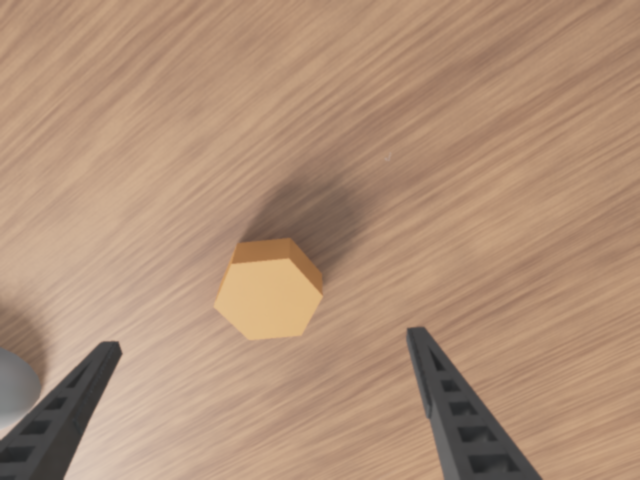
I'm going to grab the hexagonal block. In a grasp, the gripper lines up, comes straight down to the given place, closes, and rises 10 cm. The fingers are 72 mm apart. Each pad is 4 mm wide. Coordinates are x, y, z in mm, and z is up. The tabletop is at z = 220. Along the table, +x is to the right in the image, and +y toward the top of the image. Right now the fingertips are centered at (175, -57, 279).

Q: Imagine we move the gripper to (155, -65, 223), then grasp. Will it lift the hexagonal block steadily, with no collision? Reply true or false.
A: false

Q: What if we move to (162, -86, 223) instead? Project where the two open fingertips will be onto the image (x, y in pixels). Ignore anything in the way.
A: (156, 304) and (340, 296)

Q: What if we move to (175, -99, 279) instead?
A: (151, 454) and (392, 443)

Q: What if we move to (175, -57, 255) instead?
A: (149, 291) and (391, 279)
